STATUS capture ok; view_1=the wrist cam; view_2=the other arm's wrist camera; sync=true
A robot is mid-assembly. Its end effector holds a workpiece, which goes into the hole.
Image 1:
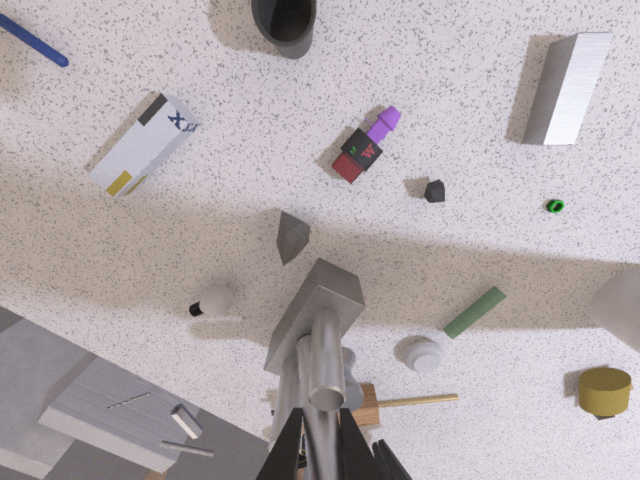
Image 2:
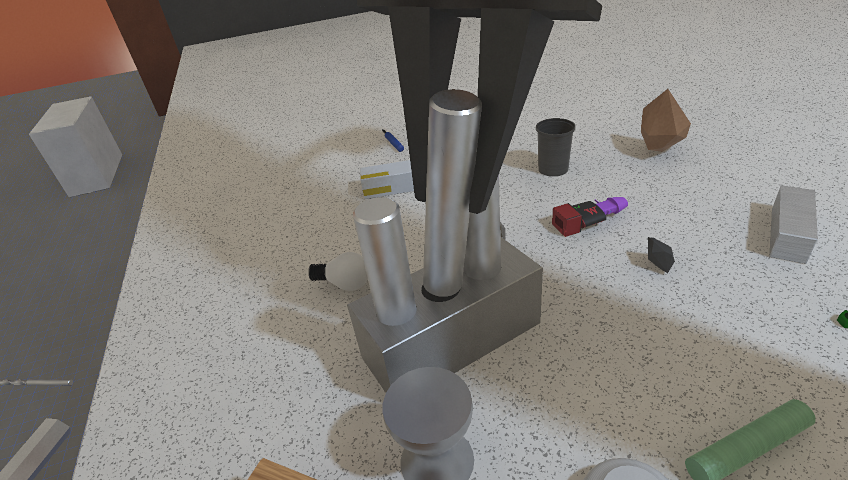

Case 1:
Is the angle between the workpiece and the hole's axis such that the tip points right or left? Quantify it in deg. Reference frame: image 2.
7° left
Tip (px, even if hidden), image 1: [309, 343]
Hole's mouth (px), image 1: [309, 343]
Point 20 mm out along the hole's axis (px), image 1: [308, 364]
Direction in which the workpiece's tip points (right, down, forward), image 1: [-0.15, -0.40, 0.90]
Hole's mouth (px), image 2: [440, 288]
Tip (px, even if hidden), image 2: [442, 283]
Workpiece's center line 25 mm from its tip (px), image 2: [444, 249]
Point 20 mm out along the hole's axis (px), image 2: [437, 259]
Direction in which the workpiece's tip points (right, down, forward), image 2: [-0.03, 0.73, 0.68]
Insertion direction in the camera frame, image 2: [0.10, 0.78, 0.61]
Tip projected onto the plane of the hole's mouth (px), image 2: [442, 285]
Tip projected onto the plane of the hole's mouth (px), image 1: [309, 342]
